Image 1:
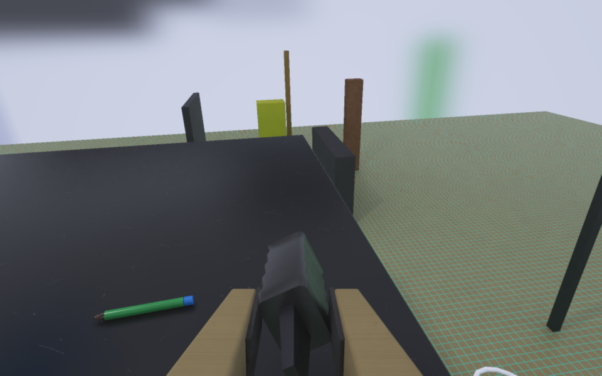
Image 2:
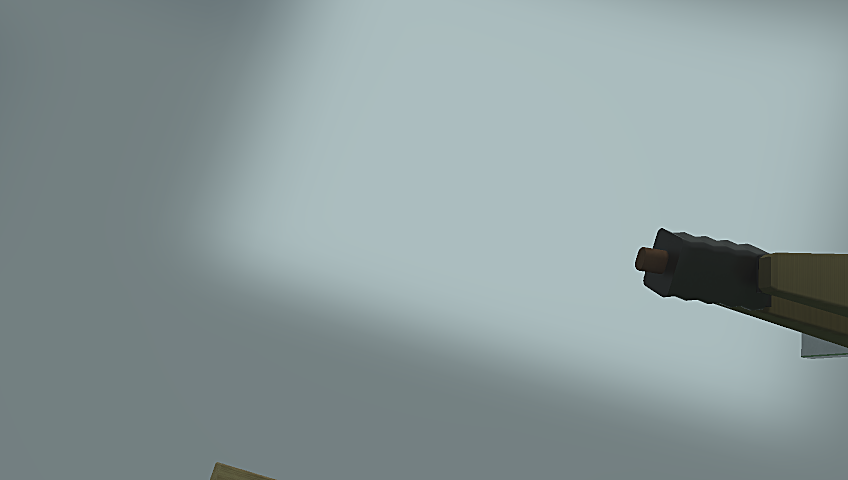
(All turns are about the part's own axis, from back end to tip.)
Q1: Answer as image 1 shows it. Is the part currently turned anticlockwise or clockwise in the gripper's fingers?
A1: Anticlockwise

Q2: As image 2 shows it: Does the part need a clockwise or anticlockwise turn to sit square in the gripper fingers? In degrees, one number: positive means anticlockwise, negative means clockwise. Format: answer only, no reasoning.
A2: +26

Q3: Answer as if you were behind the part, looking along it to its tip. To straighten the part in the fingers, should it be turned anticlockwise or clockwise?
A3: Clockwise

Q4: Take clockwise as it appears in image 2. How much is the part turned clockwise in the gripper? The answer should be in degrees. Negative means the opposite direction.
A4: +26

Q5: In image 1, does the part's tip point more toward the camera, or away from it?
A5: Away

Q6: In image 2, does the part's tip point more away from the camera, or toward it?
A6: Toward
